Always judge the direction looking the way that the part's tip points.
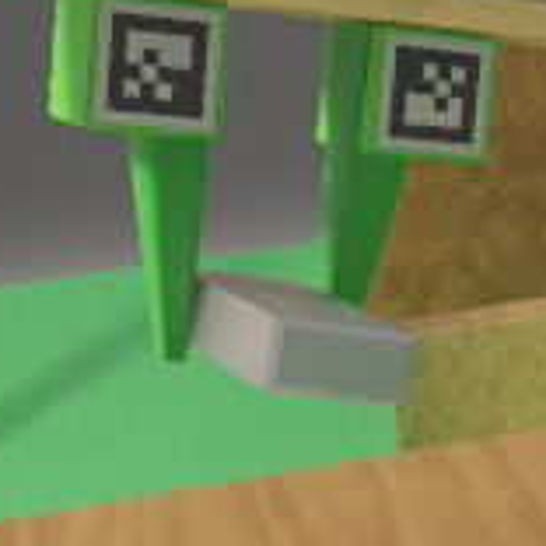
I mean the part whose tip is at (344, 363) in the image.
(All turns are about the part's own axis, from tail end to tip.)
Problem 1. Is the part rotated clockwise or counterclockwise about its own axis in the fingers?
Counterclockwise
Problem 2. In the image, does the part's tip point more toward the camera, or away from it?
Toward
